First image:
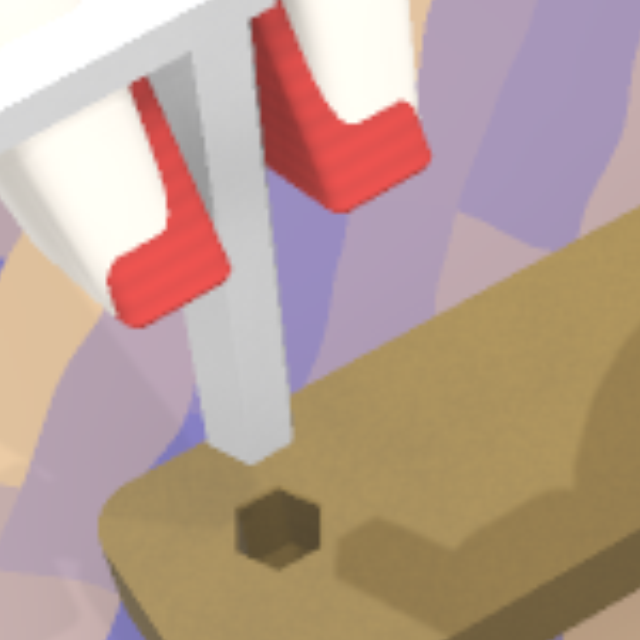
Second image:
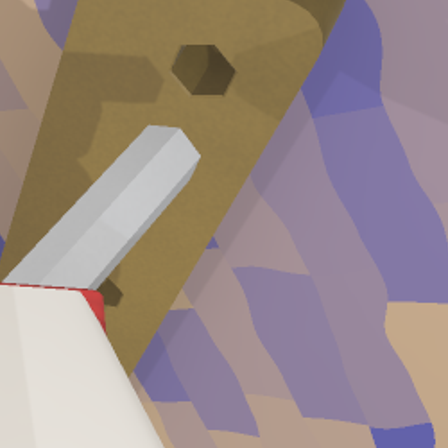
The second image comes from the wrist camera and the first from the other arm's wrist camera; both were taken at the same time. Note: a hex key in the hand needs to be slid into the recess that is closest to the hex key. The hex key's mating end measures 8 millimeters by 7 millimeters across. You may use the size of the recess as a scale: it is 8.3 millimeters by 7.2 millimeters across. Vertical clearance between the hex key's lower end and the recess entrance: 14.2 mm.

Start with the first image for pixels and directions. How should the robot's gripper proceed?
Tilt the hex key's rear end 2° to the left and 8° away from the viewer, pivoting on its leading end. Move the hex key 1.6 mm toward the viewer. Then slide it straight in.
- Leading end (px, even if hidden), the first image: (249, 423)
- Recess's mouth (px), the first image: (278, 527)
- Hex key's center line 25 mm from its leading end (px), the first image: (228, 272)
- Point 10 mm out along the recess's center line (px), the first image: (263, 465)
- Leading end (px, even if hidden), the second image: (171, 150)
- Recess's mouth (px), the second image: (201, 71)
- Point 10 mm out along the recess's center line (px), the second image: (172, 120)
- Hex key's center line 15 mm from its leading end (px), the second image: (103, 226)
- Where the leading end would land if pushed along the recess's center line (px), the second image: (213, 78)
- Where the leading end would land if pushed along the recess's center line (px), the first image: (271, 513)

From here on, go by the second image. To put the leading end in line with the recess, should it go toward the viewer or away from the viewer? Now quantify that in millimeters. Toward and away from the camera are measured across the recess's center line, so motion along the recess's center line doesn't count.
Toward, 0.1 mm
